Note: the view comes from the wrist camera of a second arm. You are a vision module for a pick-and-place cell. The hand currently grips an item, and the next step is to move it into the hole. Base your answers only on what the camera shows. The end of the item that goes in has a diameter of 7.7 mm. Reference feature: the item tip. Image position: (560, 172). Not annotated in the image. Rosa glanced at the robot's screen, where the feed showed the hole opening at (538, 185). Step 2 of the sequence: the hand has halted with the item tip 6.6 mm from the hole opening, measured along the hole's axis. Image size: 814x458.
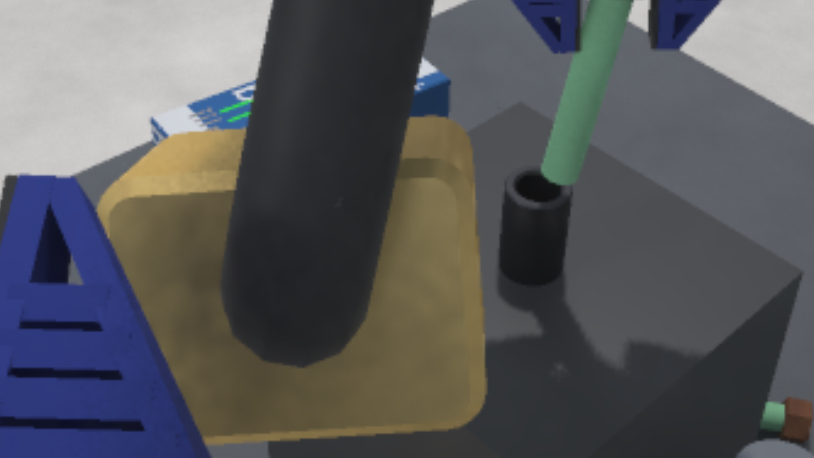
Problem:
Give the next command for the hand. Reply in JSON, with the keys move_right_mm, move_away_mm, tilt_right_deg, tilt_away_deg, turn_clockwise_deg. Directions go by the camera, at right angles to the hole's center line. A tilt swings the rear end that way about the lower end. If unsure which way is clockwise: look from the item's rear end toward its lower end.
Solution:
{"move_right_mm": -4.0, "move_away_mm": 3.0, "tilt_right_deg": -8, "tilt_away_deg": 0, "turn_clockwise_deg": 0}
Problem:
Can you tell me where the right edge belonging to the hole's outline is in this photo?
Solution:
(561, 188)
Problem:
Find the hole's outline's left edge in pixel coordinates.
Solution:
(516, 183)
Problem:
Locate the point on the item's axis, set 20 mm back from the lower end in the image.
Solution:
(583, 94)
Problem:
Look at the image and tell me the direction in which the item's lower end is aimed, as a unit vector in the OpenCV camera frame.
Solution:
[-0.18, 0.78, 0.60]
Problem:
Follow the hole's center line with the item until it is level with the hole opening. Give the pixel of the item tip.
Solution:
(557, 197)
